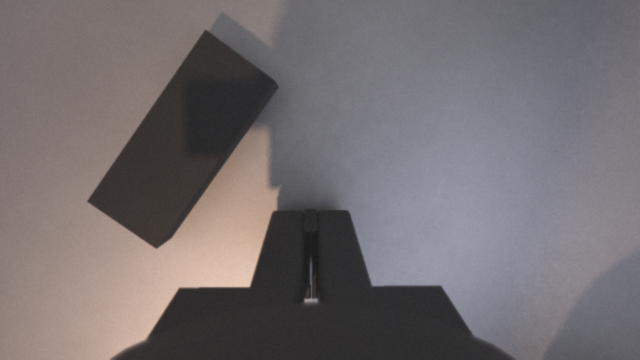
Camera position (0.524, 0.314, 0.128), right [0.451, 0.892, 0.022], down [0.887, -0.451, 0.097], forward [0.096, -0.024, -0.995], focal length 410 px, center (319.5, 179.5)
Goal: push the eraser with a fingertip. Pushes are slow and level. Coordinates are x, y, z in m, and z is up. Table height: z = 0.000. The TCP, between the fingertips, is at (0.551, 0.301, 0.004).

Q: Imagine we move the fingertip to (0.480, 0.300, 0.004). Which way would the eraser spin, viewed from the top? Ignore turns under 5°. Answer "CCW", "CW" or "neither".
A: CCW

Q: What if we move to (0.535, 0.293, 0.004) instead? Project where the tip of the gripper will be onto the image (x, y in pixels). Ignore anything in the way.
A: (264, 205)

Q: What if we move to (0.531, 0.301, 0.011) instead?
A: (279, 183)

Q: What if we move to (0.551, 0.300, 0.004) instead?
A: (308, 240)
